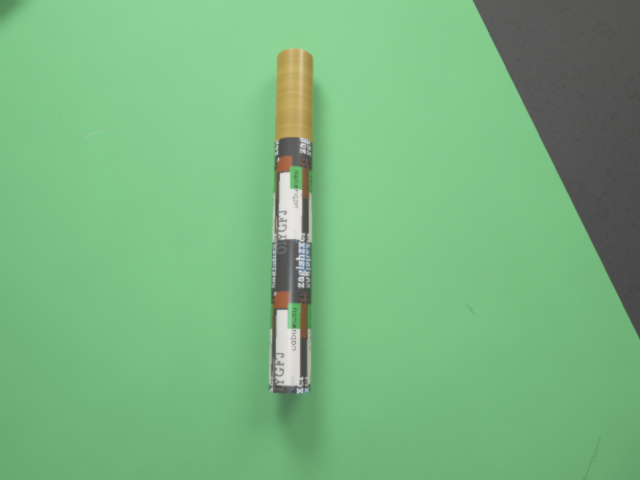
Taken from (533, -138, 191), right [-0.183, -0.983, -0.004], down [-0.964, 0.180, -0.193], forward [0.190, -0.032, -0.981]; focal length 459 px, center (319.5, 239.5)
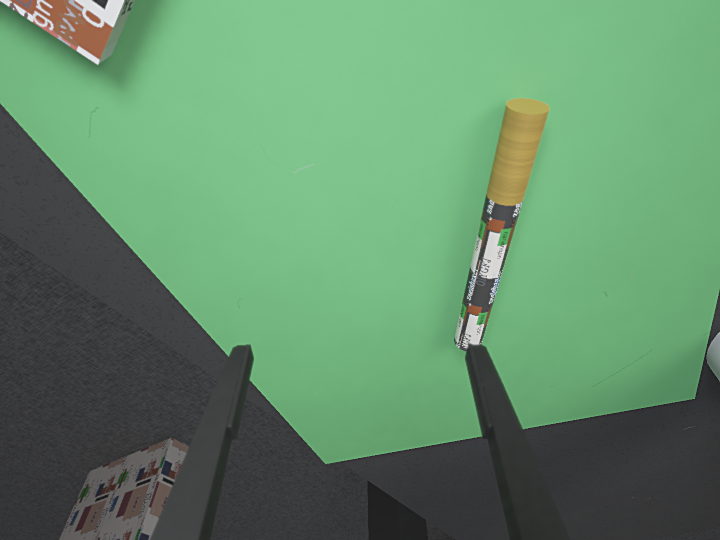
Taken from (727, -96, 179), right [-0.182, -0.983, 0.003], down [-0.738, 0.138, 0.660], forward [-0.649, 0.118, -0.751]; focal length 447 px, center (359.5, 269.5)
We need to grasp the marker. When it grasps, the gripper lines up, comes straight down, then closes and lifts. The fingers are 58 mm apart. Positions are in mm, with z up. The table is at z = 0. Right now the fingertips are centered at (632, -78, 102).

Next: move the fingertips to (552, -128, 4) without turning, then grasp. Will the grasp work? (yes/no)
yes
